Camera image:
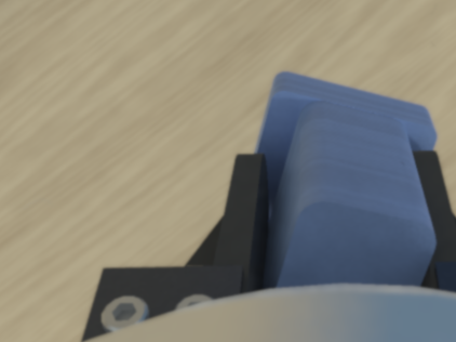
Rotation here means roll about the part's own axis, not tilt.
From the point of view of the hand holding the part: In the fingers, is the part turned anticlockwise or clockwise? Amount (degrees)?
clockwise, 16.6 degrees

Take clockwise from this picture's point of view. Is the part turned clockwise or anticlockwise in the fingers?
clockwise

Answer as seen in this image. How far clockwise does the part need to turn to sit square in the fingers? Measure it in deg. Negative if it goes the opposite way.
-16.6

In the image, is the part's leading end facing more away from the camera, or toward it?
away

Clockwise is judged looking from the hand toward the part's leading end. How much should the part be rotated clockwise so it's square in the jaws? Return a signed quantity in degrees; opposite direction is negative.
-16.6
